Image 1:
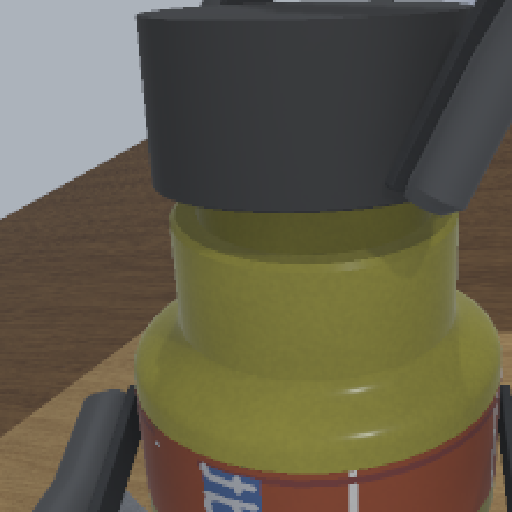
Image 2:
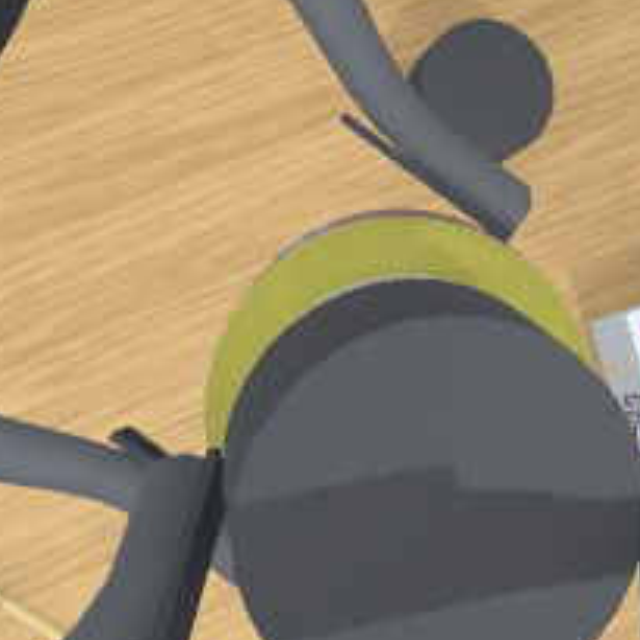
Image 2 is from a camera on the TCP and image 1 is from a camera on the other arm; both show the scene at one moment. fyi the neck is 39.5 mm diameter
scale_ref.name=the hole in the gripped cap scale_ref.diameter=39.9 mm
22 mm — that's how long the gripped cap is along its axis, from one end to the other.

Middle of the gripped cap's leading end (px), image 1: (314, 174)
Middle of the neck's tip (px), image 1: (315, 204)
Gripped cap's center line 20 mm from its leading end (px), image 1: (307, 23)
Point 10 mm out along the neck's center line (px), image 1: (313, 134)
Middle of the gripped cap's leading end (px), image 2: (410, 460)
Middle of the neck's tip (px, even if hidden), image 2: (409, 452)
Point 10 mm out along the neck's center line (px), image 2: (412, 472)
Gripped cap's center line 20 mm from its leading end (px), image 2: (444, 518)
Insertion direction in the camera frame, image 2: [-0.12, -0.12, 0.99]
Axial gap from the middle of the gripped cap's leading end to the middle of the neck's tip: 4.3 mm
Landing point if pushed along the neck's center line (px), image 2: (409, 452)
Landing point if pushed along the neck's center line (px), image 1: (315, 204)

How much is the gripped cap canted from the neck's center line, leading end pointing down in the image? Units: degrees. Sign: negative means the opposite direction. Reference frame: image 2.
-4.1
